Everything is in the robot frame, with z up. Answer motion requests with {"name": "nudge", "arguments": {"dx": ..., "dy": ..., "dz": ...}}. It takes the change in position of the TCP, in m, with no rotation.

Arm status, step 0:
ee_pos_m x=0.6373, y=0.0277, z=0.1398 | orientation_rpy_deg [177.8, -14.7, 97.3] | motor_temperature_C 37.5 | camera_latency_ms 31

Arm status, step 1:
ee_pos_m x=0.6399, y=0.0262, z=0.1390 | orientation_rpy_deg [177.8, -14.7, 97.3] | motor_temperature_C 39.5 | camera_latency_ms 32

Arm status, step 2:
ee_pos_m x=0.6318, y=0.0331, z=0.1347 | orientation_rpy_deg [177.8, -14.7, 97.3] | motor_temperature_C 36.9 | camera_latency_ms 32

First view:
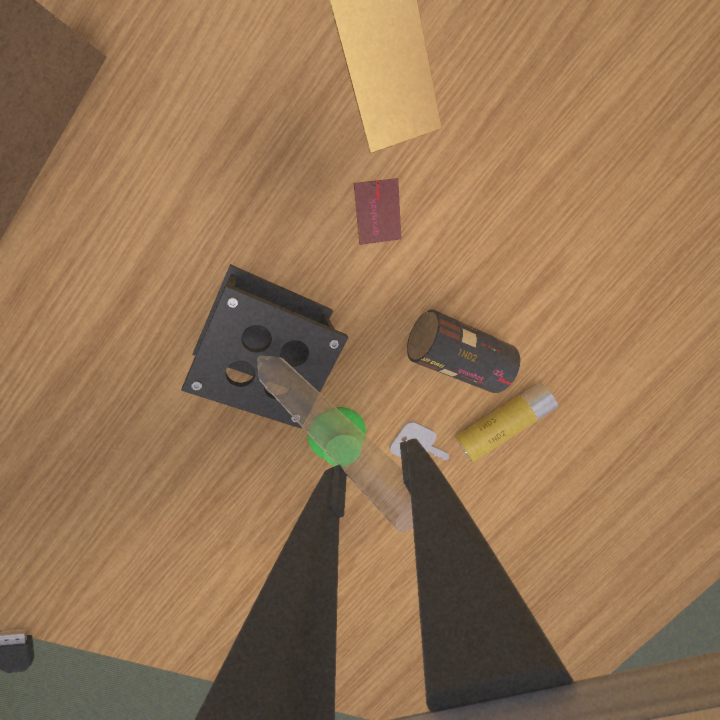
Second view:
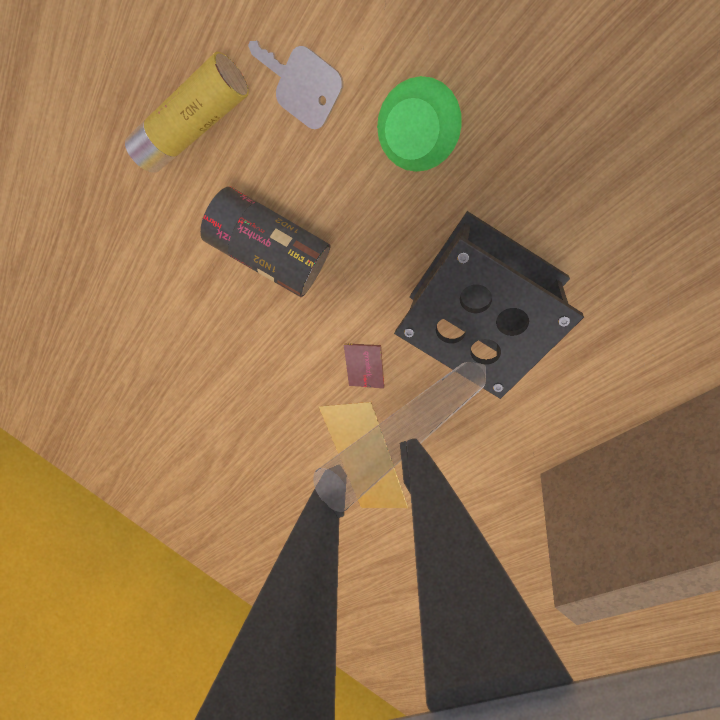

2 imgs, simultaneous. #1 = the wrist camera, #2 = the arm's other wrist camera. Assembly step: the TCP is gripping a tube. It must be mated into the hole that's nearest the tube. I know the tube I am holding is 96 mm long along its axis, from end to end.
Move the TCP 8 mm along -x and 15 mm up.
{"name": "nudge", "arguments": {"dx": -0.0080, "dy": 0.0000, "dz": 0.0150}}
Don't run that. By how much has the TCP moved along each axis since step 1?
x=-0.0081, y=0.0069, z=-0.0043
